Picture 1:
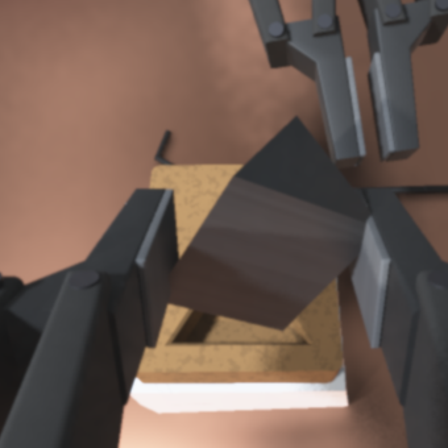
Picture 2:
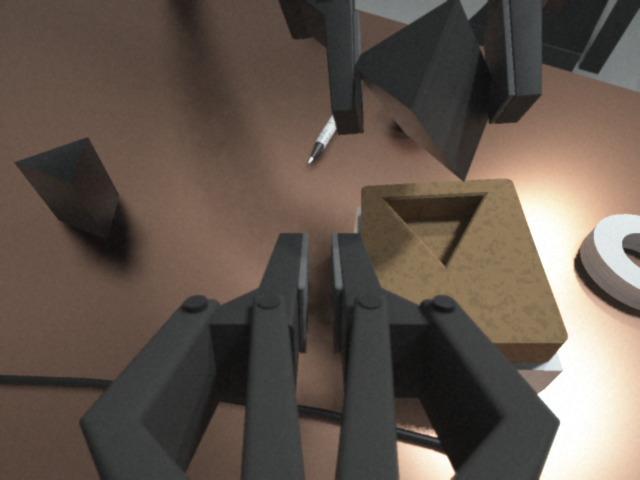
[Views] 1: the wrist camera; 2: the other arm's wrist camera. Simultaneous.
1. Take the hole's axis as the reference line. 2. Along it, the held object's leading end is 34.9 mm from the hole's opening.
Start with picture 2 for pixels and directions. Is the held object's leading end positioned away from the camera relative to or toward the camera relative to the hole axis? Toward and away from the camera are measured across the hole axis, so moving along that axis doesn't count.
Away
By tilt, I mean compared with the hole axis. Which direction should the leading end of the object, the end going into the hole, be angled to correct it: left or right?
left
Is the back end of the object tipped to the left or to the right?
left
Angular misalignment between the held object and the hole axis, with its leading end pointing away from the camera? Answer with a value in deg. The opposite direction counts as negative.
21.9
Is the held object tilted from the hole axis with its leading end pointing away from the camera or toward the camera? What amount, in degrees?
Away, 21.9°
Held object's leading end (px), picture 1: (221, 283)
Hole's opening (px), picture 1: (239, 304)
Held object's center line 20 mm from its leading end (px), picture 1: (257, 235)
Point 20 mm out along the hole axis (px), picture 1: (236, 279)
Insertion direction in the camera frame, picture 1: [0.00, 0.53, 0.85]
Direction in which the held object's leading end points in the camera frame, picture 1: [-0.47, 0.65, 0.59]
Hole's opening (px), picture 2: (437, 217)
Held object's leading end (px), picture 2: (453, 135)
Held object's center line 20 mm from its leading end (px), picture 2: (432, 102)
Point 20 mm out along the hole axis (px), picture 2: (442, 181)
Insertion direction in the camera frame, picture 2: [0.14, 0.62, 0.77]
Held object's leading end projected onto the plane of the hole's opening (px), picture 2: (442, 204)
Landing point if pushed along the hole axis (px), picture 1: (229, 326)
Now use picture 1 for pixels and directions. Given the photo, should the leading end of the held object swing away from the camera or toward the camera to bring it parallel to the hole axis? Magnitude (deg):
Away, 10.5°
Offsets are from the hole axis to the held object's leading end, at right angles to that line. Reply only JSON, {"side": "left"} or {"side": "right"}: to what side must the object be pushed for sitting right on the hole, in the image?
{"side": "right"}
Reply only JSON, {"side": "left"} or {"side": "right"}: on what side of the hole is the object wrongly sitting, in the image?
{"side": "left"}
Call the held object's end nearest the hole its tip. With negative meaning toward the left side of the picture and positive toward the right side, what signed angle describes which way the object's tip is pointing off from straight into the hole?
-30.4°
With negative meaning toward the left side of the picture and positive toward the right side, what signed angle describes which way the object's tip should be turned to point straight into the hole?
+30.4°
